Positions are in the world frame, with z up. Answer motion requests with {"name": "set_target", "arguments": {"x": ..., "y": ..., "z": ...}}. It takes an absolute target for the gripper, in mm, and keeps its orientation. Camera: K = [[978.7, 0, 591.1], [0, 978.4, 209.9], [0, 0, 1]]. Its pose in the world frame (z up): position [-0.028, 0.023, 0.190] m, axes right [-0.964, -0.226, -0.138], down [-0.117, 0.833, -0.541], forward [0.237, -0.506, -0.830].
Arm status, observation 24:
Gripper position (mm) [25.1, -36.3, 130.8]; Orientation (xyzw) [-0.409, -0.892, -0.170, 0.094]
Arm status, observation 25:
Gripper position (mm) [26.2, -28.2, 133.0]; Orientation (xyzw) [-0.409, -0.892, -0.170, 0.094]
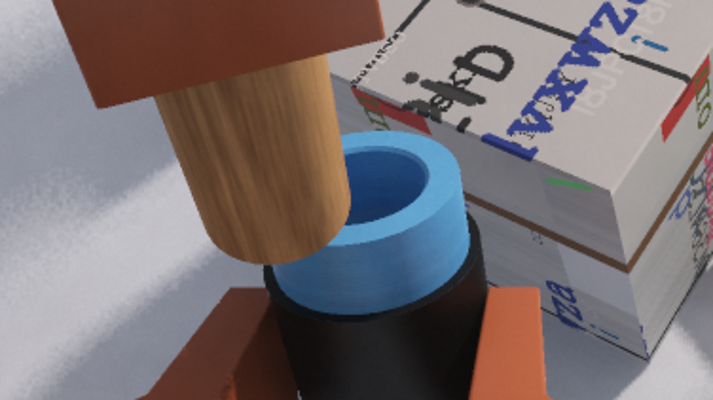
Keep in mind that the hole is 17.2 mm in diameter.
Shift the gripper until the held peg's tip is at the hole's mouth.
{"name": "set_target", "arguments": {"x": 23.4, "y": -38.3, "z": 123.2}}
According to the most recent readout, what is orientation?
[-0.409, -0.892, -0.170, 0.094]
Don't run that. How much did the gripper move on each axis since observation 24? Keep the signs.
[1.1, 8.1, 2.2]
